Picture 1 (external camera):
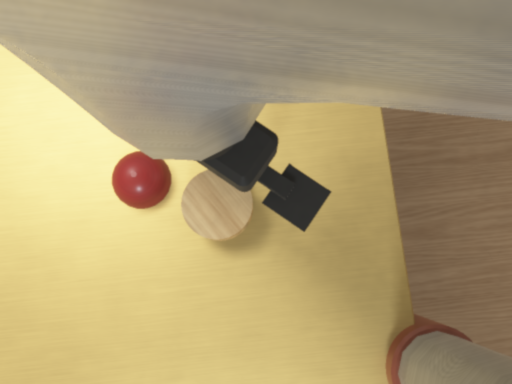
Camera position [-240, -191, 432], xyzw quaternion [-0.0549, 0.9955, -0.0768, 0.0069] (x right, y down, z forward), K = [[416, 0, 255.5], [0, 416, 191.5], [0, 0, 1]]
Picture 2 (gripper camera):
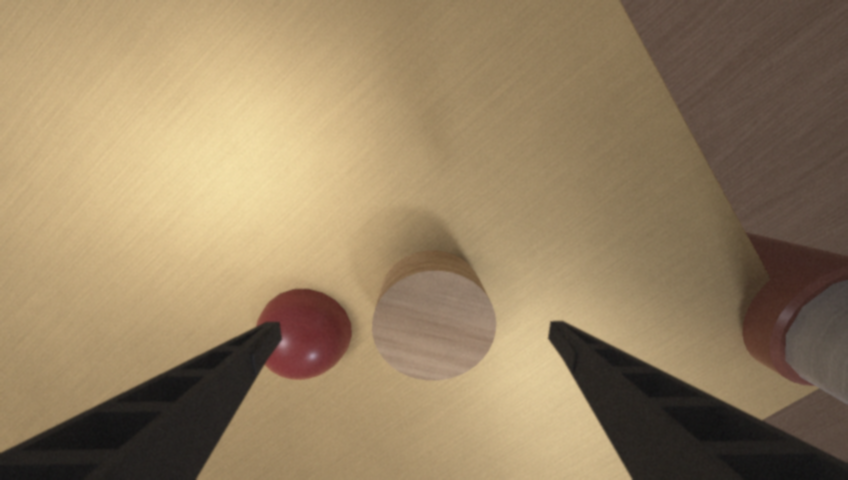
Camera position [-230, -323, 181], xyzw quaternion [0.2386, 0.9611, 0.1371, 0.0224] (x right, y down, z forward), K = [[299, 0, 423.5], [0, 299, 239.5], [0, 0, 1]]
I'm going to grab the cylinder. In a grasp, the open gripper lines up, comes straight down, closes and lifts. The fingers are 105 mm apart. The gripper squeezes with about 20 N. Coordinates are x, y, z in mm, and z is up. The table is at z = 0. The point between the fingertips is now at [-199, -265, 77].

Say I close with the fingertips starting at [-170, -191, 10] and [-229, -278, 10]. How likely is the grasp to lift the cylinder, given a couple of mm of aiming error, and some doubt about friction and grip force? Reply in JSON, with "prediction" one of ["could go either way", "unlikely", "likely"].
{"prediction": "likely"}
